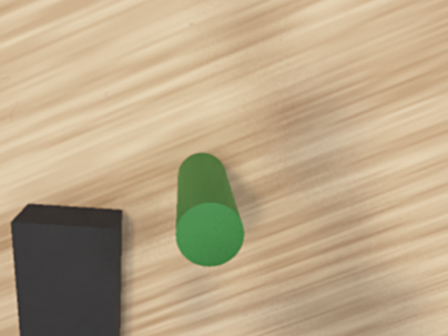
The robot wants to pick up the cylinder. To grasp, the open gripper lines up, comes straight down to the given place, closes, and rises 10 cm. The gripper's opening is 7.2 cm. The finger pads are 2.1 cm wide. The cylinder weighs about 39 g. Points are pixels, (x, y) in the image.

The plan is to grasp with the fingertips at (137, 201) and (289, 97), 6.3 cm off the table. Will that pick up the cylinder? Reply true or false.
false
